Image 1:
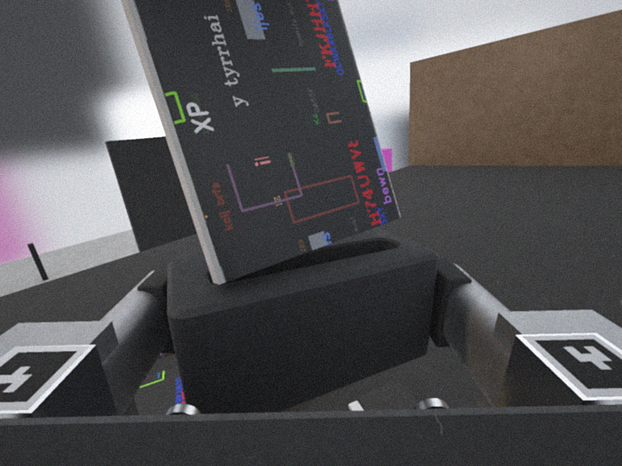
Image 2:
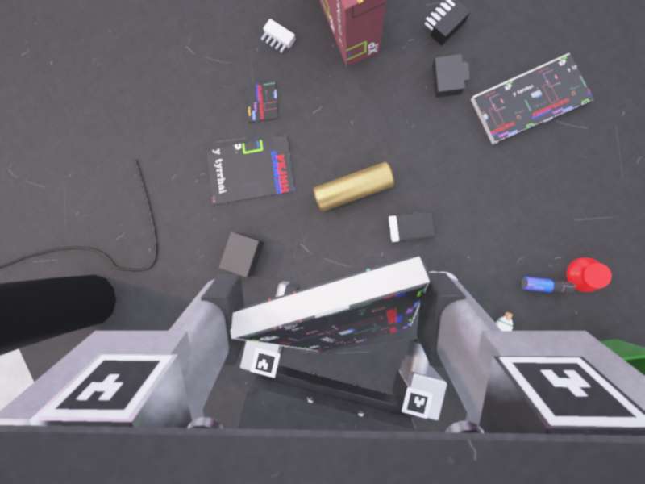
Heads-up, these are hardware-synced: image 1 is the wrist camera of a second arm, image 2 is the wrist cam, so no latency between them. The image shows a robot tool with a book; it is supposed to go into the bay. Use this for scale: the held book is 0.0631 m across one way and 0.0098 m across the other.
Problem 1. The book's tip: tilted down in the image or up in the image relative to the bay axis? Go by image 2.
down
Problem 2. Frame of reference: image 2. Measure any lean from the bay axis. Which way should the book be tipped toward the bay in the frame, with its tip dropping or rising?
rising
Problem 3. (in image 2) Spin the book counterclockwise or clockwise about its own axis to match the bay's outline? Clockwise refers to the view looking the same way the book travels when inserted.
clockwise
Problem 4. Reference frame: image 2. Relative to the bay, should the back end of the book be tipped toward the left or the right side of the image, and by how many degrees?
Toward the right side, 11 degrees
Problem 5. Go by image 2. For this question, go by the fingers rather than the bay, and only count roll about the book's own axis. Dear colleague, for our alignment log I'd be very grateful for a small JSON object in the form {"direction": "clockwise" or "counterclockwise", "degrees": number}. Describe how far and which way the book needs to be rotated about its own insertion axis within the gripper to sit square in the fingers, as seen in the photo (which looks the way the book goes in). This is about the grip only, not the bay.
{"direction": "clockwise", "degrees": 14}
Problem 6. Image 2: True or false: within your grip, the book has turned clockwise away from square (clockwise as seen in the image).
False
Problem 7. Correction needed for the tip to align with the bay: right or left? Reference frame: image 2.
left
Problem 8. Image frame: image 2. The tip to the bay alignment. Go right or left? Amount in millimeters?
left, 1 mm
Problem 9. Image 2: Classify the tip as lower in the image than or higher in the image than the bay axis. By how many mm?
lower, 6 mm
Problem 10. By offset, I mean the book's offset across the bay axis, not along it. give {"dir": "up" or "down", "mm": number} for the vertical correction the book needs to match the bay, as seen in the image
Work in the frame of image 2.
{"dir": "up", "mm": 6}
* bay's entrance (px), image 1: (312, 256)
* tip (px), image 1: (319, 245)
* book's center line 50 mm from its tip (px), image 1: (269, 80)
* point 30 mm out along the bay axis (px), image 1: (309, 160)
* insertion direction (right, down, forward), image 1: [0.04, 0.95, 0.31]
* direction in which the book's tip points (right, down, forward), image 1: [0.29, 0.95, 0.06]
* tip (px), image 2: (362, 332)
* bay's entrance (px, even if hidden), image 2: (360, 322)
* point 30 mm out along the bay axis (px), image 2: (365, 332)
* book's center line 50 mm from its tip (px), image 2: (352, 323)
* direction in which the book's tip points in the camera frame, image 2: [0.24, 0.34, 0.91]
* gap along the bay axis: 6 mm
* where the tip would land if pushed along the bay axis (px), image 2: (361, 330)
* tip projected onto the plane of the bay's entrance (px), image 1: (320, 263)
